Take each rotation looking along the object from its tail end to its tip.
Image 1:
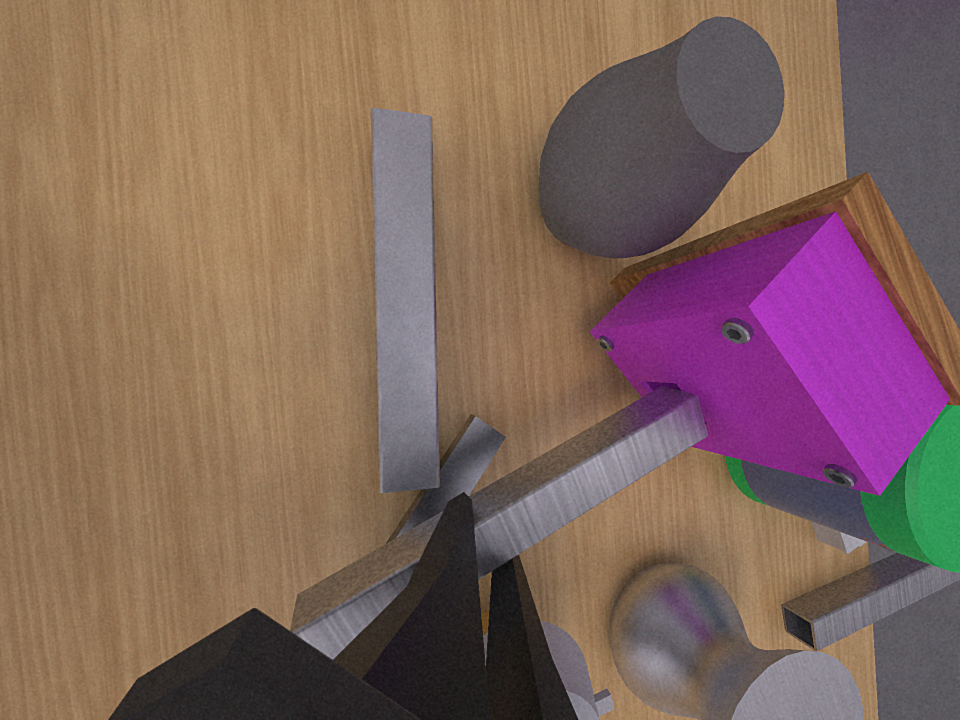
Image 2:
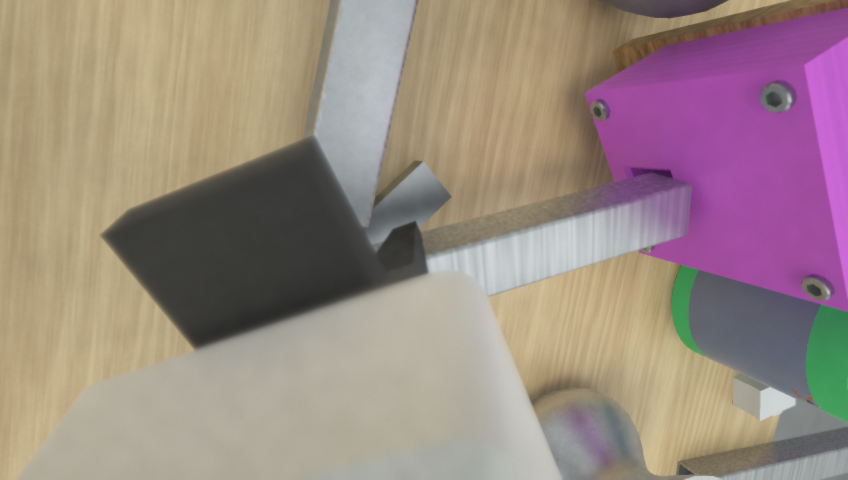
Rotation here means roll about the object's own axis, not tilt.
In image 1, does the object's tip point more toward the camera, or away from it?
away
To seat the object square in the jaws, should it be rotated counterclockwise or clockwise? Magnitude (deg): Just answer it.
clockwise, 1°
